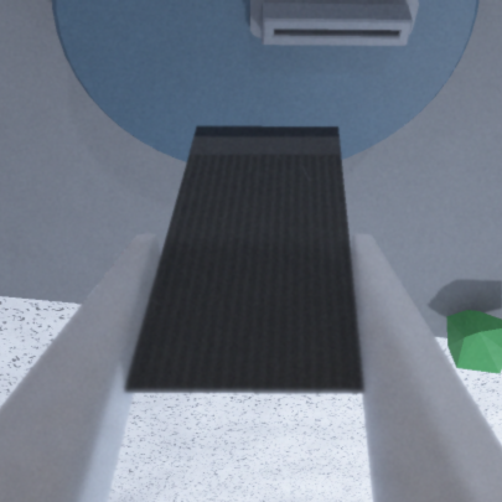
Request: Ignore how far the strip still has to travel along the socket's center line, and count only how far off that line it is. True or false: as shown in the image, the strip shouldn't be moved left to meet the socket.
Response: True
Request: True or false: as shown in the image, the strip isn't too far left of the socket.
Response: False
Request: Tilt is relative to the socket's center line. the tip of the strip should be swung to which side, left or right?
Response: left
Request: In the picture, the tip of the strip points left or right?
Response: right
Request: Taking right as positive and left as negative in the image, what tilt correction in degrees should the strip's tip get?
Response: -3°
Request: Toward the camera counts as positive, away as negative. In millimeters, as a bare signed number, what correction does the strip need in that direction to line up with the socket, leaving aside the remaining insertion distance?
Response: -4.4
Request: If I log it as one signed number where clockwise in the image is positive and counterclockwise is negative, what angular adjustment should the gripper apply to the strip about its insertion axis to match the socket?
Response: 4°
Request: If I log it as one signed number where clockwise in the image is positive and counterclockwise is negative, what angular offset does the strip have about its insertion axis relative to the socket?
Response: -4°
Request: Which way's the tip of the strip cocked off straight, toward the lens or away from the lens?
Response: Away
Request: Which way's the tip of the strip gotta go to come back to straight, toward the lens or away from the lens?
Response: Toward
